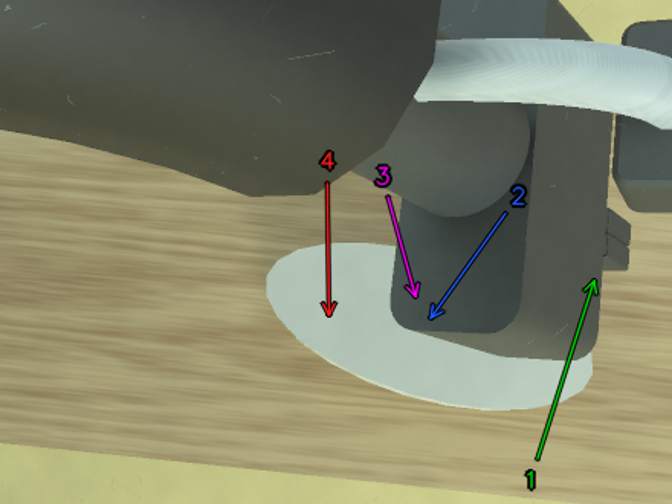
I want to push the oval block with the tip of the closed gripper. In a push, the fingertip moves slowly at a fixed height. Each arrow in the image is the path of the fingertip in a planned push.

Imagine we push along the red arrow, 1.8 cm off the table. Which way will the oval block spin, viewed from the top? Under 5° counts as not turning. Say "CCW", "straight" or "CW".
CCW
